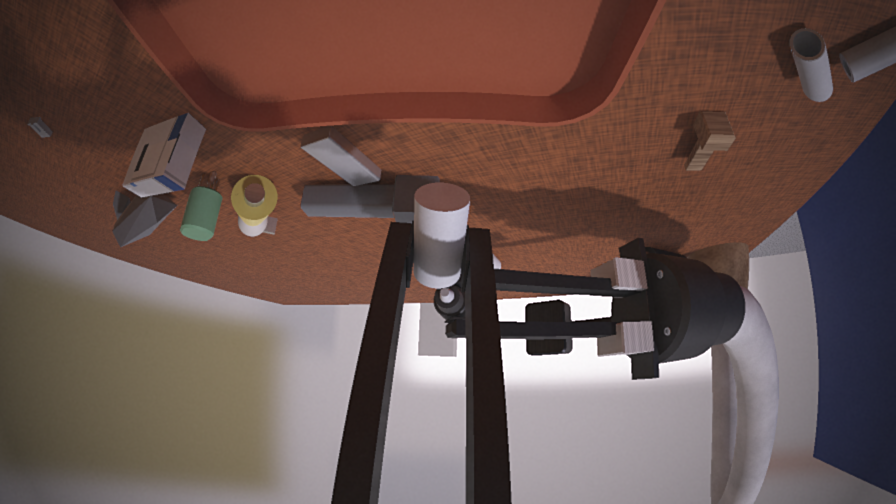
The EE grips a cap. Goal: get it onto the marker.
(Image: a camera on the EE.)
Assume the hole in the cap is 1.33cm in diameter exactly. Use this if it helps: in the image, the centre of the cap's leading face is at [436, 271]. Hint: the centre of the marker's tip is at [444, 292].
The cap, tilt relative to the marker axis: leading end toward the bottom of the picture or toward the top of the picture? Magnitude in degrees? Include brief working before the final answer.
Leading end at [436, 271]
30 mm back along its center line: [442, 200]
If it were straight, that would be at [418, 241]
The difference has a component of 45.9 px toward the top of the picture
At about 3.11 px/mm, that's 45.9 / 3.11 = 14.8 mm
Its back end leans asin(14.8 / 30) = 30° that way, so its leading end points toward the bottom of the picture
So: down, 30°
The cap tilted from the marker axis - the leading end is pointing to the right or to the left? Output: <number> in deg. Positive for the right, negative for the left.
-11
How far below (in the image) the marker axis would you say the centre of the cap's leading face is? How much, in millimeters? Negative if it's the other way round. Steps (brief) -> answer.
Leading end at [436, 271], marker at [444, 292]
Gap along the axis ≈ 17.6 mm
Pushed straight on, it lands at [444, 284]
Its miss has a component of 8.3 px toward the top of the picture
Scale that way ≈ 2.39 px/mm
Offset = 8.3 / 2.39 = 3.5 mm
So: -3.5
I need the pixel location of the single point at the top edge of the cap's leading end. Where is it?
[436, 256]
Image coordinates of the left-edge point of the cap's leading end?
[413, 269]
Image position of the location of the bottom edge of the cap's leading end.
[437, 288]
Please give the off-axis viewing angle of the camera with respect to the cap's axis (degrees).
46°
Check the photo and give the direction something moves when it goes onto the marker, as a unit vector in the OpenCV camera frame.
[0.14, 0.33, 0.93]
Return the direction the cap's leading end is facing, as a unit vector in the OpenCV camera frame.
[-0.07, 0.76, 0.65]
